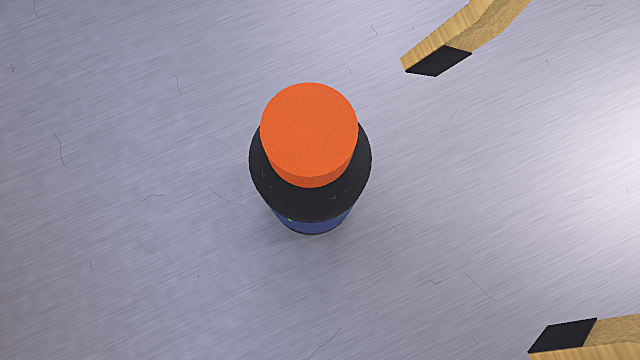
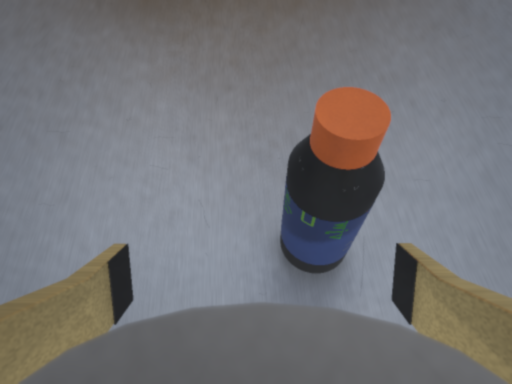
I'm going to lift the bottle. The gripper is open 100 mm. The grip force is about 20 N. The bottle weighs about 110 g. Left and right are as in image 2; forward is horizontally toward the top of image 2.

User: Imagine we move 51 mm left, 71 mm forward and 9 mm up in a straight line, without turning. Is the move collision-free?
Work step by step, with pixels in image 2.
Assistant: Path of the gripper's tip: [261, 272] to [152, 121]
Height above the table: 81 mm to 90 mm
After 33 mm, a finger hits the bottle at [346, 179].
Answer: No
